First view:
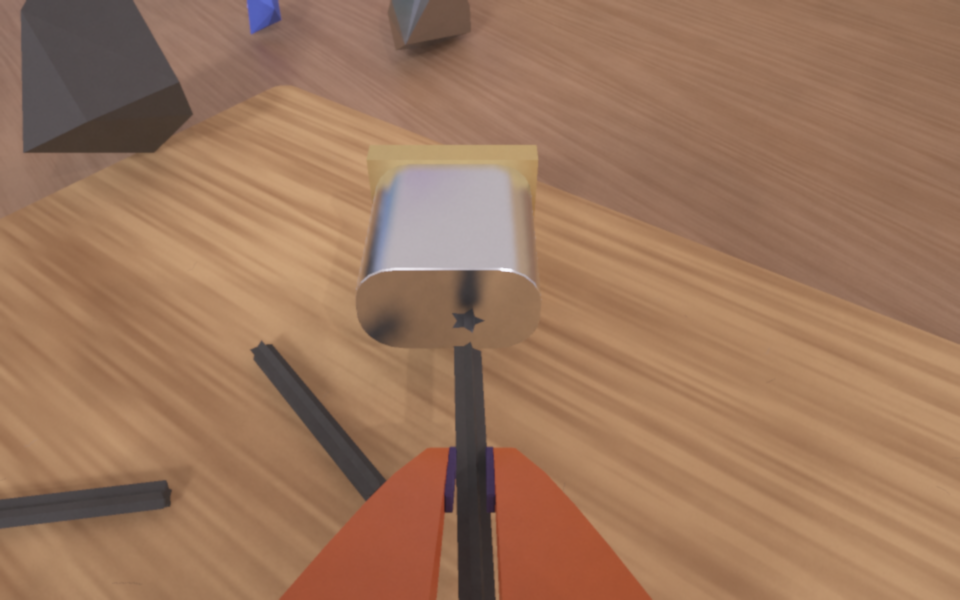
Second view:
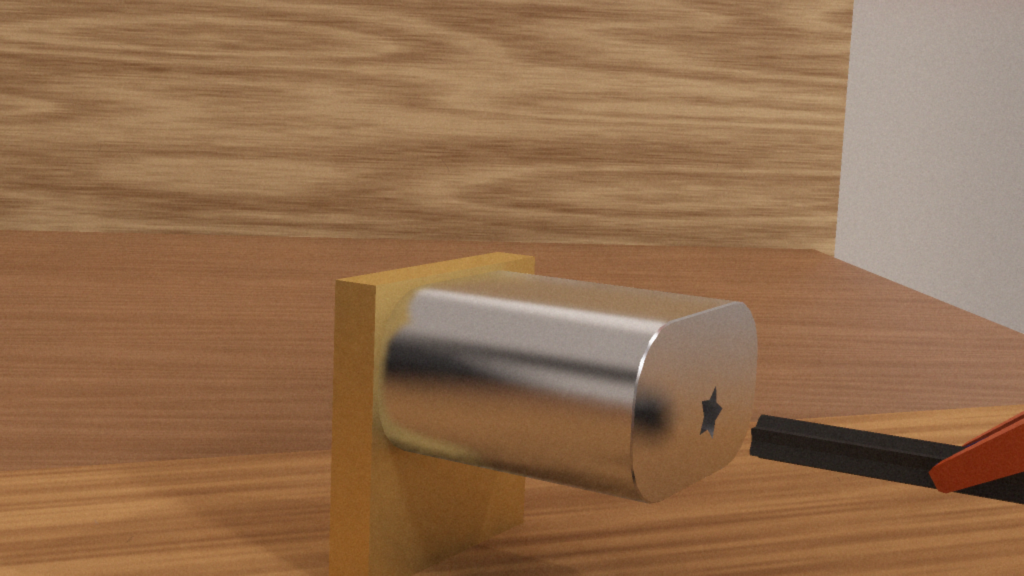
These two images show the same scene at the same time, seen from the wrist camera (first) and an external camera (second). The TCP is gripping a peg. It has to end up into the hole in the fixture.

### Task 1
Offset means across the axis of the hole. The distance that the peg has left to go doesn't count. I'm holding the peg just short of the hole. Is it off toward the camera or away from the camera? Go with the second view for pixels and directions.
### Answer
It's off away from the camera.

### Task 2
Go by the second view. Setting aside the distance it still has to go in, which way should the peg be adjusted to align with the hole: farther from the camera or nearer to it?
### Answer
Nearer

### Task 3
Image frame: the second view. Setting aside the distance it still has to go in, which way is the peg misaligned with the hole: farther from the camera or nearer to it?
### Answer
Farther

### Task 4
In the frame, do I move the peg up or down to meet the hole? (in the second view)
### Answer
up

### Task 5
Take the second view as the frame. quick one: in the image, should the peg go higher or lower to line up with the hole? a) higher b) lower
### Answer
a

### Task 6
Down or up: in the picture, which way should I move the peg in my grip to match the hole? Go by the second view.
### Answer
up

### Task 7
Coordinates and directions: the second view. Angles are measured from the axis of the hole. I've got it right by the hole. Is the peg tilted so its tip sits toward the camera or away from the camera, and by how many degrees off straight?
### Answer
Tip toward the camera, 2°

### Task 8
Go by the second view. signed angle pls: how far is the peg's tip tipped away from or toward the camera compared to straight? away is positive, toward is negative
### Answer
-2°

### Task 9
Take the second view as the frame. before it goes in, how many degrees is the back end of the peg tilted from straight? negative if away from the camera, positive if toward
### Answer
-2°
